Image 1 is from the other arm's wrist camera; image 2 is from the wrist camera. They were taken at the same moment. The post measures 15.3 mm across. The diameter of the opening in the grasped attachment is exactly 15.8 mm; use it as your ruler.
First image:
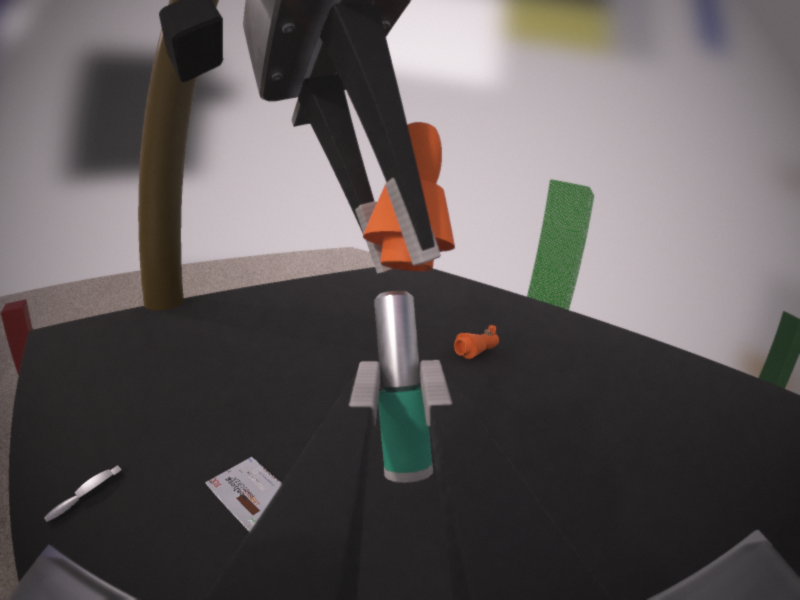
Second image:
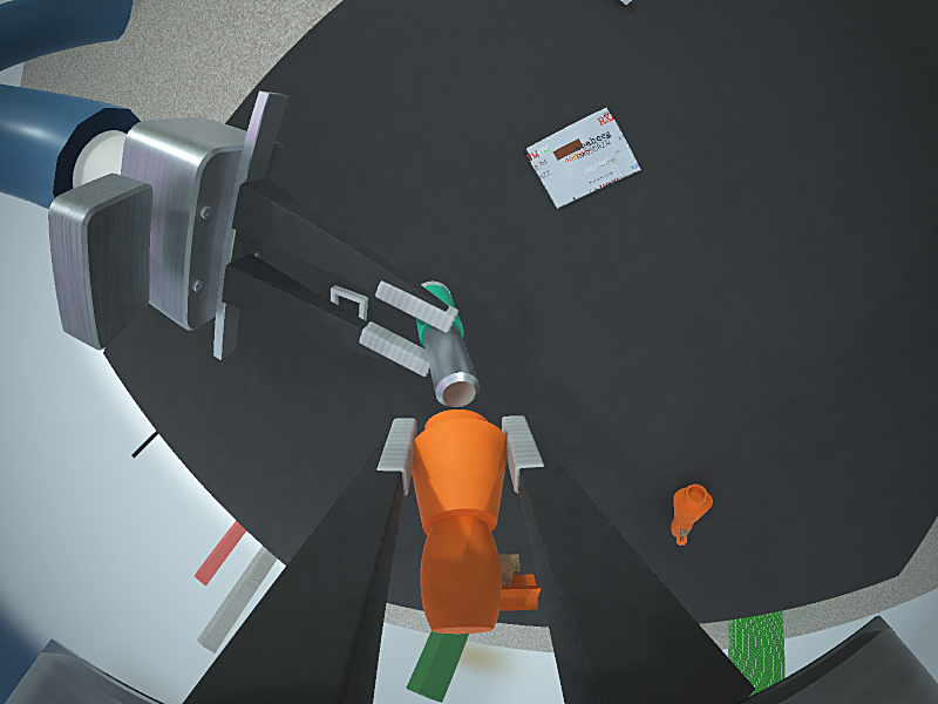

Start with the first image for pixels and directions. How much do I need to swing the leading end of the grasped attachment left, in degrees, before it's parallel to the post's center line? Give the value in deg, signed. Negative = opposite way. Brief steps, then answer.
Leading end at [406, 266]
50 mm back along its center line: [418, 155]
If it were straight, that would be at [396, 160]
The difference has a component of 21.7 px right
At about 2.27 px/mm, that's 21.7 / 2.27 = 9.6 mm
Its rear end leans asin(9.6 / 50) = 11° that way, so its leading end points left
=> -11
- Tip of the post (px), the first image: [393, 293]
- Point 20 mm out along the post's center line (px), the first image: [389, 245]
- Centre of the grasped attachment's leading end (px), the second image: [457, 429]
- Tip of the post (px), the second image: [459, 394]
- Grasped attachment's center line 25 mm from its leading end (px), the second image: [458, 498]
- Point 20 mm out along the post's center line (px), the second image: [471, 437]
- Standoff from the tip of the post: 10.5 mm
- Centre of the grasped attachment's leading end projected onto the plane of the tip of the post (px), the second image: [451, 407]
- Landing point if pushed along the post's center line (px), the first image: [409, 292]
